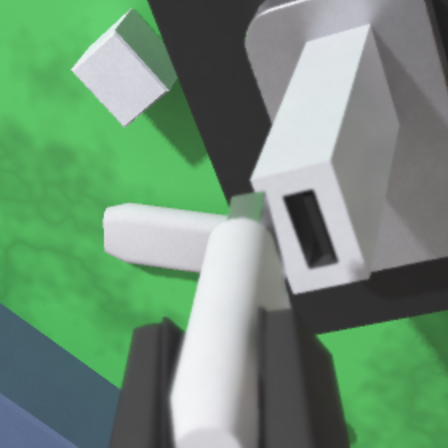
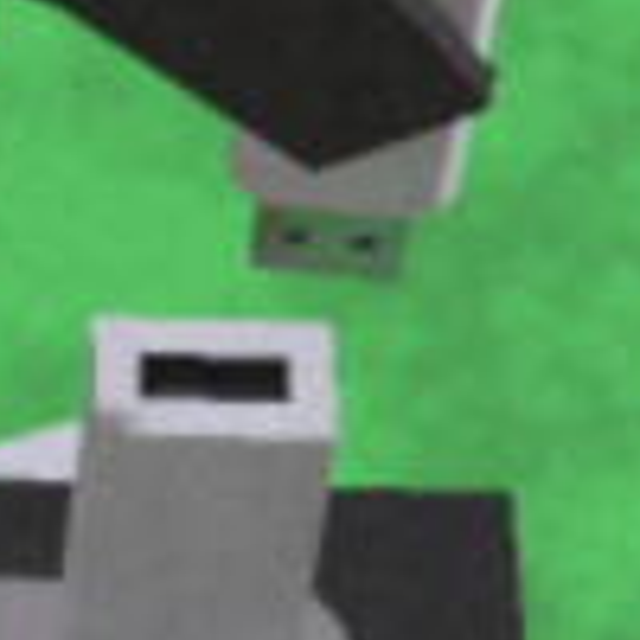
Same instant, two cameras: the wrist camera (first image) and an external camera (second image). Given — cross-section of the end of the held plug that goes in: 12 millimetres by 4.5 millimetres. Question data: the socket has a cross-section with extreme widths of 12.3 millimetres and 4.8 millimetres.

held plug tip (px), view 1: (259, 234)
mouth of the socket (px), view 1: (311, 230)
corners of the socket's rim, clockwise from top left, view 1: (281, 195), (313, 188), (339, 263), (308, 270)
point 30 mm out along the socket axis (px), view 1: (275, 352)
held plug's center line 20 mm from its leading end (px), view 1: (246, 316)
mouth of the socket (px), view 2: (214, 377)
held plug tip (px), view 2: (323, 253)
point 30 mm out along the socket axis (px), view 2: (249, 142)
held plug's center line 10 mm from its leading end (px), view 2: (337, 185)
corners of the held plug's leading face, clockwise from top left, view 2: (249, 221), (402, 237), (399, 285), (245, 269)
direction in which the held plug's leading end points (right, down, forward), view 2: [0.02, 0.53, 0.85]
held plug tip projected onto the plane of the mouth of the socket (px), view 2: (307, 353)
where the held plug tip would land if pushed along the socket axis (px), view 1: (276, 187)
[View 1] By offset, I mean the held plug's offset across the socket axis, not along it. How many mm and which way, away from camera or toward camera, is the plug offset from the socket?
5 mm toward the camera.
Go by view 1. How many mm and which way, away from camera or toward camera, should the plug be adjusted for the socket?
5 mm away from the camera.
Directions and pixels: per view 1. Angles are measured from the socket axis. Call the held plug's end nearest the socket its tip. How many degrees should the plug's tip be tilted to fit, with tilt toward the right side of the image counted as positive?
5°
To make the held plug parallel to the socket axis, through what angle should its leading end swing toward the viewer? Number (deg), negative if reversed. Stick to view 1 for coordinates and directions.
3
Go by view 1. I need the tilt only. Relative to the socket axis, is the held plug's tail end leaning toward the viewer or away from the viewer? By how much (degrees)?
3 degrees toward
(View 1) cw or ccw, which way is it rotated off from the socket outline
cw
